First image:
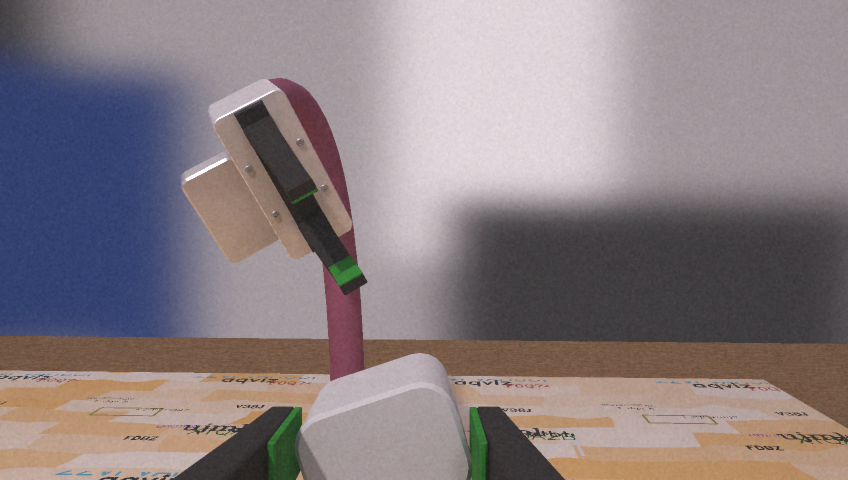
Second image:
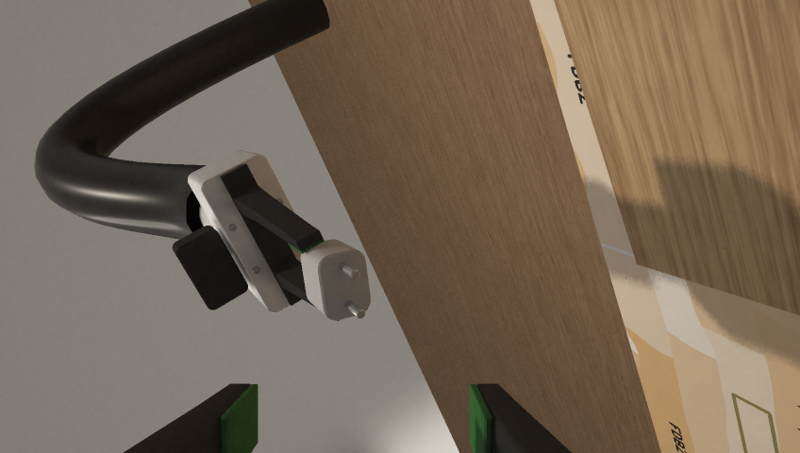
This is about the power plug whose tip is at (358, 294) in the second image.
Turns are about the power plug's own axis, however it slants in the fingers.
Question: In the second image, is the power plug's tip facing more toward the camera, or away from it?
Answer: Toward
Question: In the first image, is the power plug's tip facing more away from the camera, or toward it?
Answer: Away
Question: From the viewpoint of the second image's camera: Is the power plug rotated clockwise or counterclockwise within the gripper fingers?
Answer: Clockwise
